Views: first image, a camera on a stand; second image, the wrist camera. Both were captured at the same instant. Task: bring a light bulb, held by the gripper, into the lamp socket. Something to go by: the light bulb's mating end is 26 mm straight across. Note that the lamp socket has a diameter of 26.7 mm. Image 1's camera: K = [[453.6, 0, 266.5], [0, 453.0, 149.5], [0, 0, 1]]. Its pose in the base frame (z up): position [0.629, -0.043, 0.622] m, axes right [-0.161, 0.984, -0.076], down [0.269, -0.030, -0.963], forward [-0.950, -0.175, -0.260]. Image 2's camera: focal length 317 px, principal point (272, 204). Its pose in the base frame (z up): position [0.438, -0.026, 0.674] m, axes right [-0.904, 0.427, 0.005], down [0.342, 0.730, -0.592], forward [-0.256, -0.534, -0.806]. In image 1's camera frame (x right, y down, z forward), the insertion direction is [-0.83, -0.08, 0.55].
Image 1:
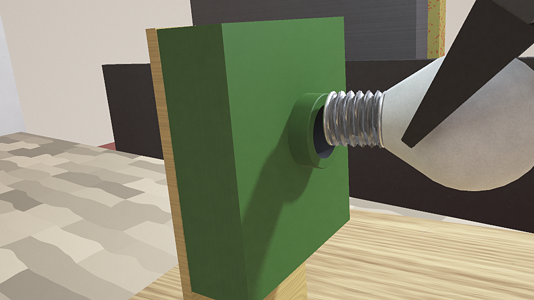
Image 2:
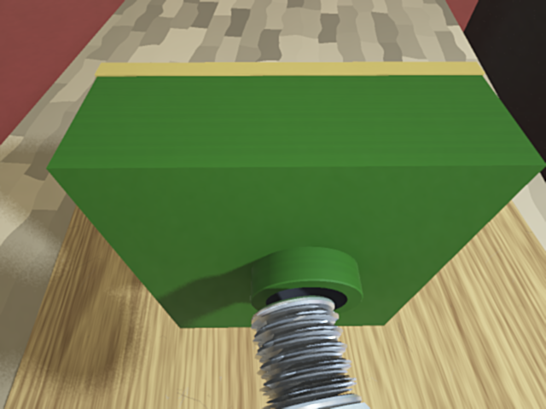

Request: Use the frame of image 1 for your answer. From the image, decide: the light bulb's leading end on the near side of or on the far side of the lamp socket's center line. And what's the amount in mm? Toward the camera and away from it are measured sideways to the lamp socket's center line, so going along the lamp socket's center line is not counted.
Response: near side, 6.9 mm

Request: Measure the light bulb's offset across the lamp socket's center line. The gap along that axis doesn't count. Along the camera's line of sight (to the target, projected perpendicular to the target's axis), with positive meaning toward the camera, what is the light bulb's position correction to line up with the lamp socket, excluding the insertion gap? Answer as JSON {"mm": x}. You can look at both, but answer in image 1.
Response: {"mm": -6.9}

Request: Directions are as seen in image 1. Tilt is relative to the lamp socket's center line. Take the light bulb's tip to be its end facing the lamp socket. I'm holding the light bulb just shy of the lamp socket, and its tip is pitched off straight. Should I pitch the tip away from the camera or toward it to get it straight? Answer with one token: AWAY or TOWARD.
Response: AWAY

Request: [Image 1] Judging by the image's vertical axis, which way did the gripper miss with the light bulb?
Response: Up

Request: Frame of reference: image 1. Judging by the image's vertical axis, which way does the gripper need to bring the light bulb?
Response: Down

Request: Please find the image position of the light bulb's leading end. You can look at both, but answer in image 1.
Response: (330, 118)

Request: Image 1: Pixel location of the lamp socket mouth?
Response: (326, 131)

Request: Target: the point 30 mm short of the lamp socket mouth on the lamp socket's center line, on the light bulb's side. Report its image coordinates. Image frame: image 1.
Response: (386, 135)

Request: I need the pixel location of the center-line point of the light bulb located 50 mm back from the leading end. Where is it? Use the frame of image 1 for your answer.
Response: (445, 120)

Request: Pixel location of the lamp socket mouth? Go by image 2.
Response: (306, 302)

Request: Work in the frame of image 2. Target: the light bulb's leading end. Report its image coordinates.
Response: (292, 311)

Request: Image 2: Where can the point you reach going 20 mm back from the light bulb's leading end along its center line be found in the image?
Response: (308, 387)

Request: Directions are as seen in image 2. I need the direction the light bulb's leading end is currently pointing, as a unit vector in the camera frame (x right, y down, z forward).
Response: [-0.17, -0.79, 0.58]

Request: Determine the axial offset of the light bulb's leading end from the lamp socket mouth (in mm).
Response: 5.3 mm

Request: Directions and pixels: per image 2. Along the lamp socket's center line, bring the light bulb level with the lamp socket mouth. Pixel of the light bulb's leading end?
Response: (291, 294)

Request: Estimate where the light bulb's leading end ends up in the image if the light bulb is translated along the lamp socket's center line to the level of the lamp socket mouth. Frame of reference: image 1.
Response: (320, 118)

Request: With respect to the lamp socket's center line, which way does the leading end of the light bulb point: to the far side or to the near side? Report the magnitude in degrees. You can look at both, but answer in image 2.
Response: near side, 1°
